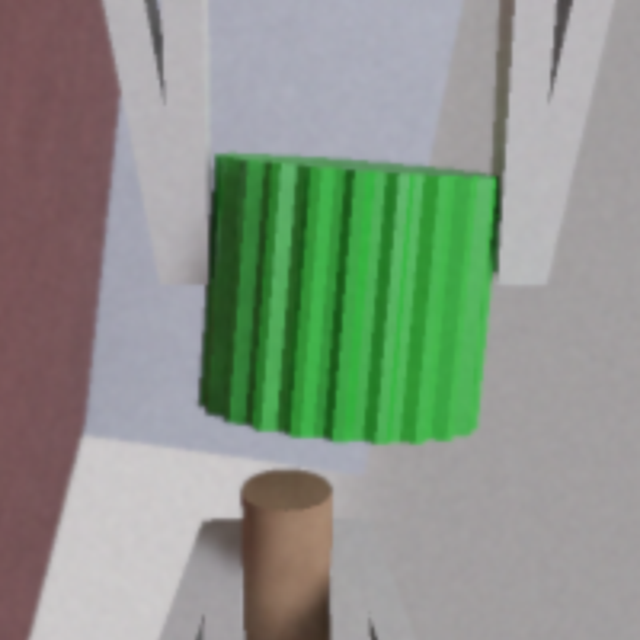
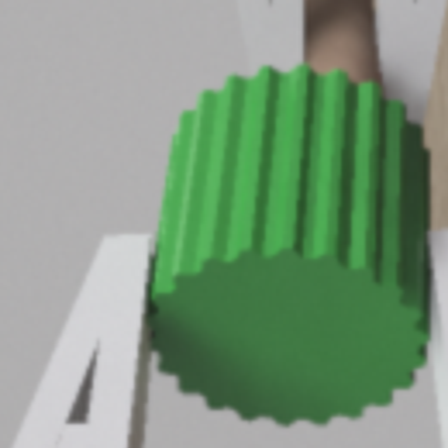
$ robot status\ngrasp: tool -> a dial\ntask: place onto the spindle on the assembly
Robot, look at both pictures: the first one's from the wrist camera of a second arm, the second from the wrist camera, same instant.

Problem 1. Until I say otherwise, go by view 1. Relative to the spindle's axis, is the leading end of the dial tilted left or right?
left

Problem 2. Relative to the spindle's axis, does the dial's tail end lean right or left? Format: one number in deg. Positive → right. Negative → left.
+4.2

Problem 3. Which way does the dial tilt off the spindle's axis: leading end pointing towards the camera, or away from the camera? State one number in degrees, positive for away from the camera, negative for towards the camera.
-14.0

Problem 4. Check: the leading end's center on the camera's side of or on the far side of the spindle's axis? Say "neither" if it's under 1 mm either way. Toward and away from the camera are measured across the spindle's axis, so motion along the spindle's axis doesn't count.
neither
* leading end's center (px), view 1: [337, 414]
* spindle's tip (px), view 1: [286, 489]
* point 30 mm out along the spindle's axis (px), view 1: [286, 153]
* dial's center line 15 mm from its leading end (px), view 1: [352, 237]
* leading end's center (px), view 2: [300, 158]
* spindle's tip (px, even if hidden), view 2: [344, 118]
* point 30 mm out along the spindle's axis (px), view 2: [358, 311]
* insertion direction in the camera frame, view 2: [0.00, -0.49, 0.87]
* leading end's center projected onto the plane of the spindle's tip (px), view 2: [299, 116]
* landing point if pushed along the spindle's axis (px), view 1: [336, 490]
